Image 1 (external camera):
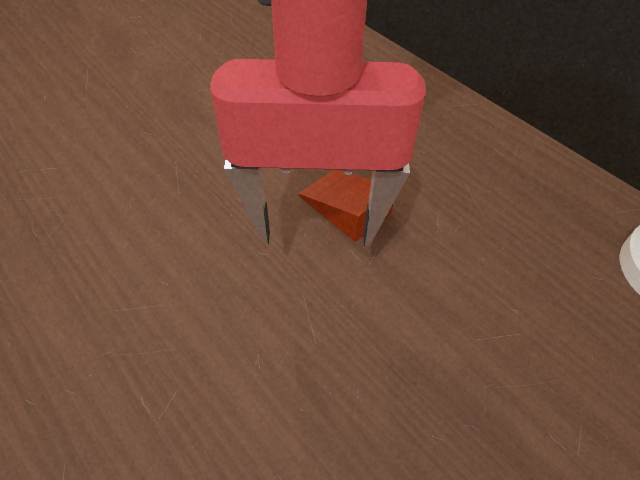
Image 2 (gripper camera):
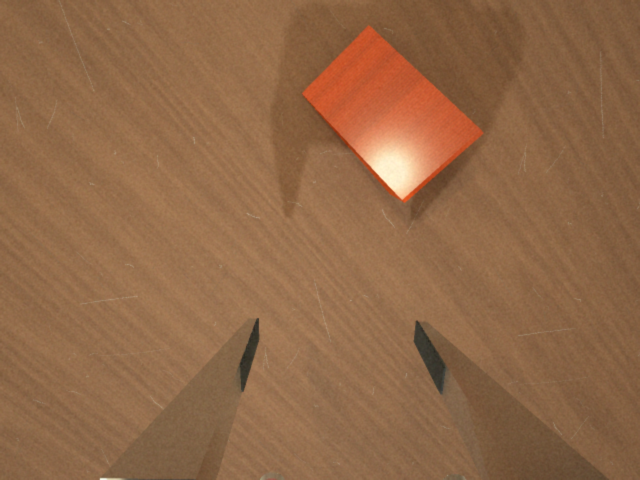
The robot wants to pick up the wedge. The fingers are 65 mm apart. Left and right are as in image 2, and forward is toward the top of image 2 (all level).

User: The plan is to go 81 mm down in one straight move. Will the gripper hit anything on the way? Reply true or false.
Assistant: true
